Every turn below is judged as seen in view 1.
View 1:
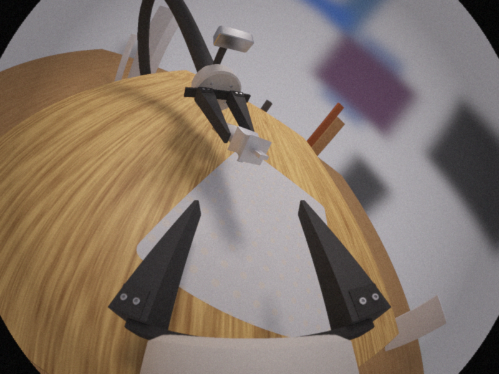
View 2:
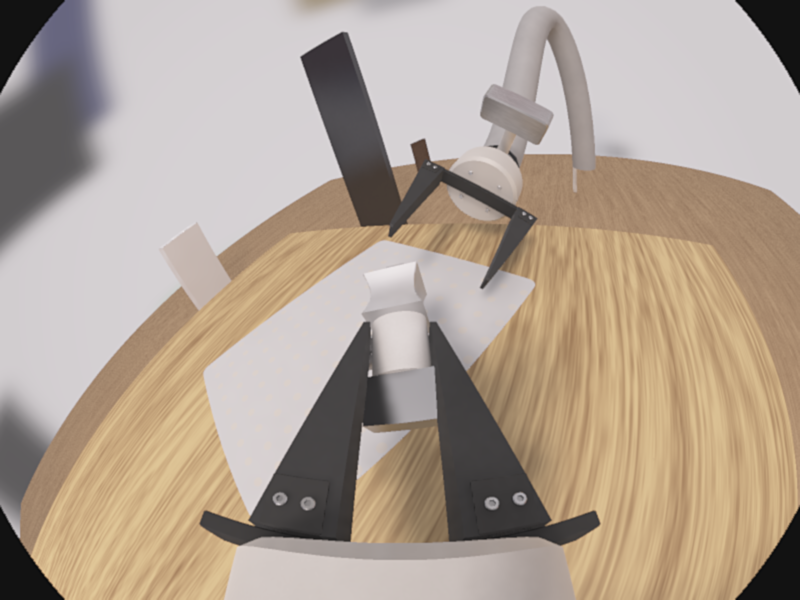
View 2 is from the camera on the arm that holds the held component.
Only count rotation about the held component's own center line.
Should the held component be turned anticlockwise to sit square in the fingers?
yes
